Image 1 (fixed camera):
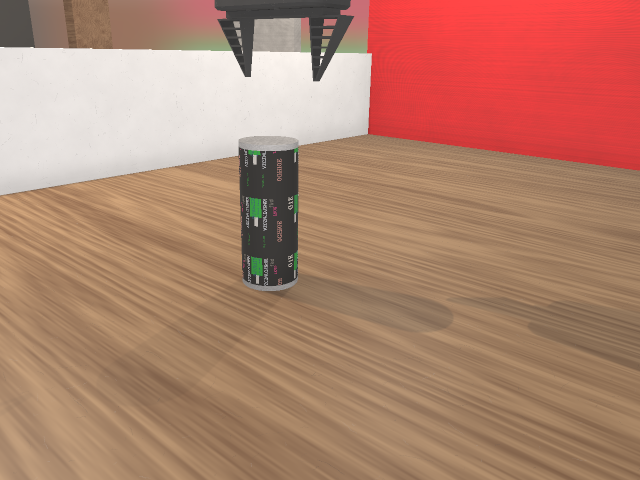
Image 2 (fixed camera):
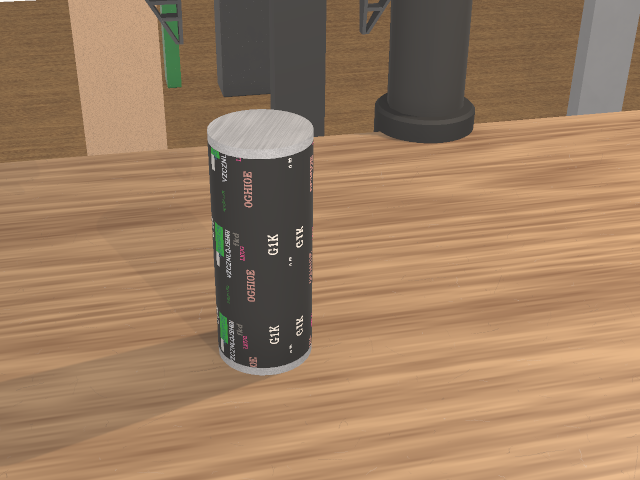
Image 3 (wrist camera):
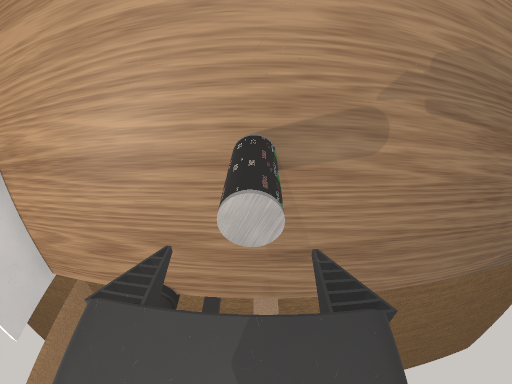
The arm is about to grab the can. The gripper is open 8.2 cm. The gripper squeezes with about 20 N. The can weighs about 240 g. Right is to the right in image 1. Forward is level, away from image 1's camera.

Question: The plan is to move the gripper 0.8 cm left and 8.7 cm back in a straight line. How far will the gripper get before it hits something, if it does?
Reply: All the way
